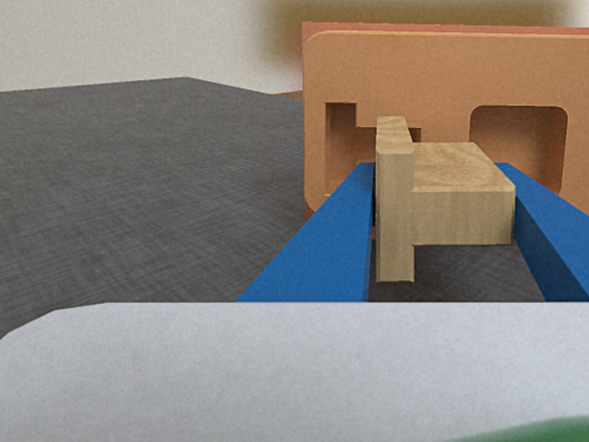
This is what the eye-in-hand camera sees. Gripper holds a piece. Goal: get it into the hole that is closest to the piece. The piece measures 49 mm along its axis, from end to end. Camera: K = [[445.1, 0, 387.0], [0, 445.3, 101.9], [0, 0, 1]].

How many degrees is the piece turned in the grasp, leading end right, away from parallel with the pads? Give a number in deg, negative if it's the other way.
-1
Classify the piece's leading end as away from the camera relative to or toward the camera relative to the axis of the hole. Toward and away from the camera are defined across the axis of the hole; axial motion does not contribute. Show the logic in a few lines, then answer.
Leading end at (425, 163), hole at (372, 150)
Gap along the axis ≈ 12.0 mm
Pushed straight in, it lands at (422, 152)
Its miss has a component of 6.9 px away from the camera
Scale that way ≈ 2.62 px/mm
Offset = 6.9 / 2.62 = 2.6 mm
So: away
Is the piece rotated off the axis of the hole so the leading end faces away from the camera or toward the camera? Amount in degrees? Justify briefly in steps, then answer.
If it were straight, the piece would be seen about 19° from end-on
It's seen about 16° from end-on
Its tail end leans 19 - 16 = 3° toward the camera, so its leading end points away from the camera
So: away, 3°
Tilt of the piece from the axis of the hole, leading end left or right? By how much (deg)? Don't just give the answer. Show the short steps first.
Leading end at (425, 163)
30 mm back along its center line: (436, 192)
If it were straight, that would be at (435, 197)
The difference has a component of 1.5 px right
At about 3.65 px/mm, that's 1.5 / 3.65 = 0.4 mm
Its tail end leans asin(0.4 / 30) = 1° that way, so its leading end points left
So: left, 1°
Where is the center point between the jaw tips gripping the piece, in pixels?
(432, 176)
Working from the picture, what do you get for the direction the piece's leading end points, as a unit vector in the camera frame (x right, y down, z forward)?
[-0.02, -0.13, 0.99]
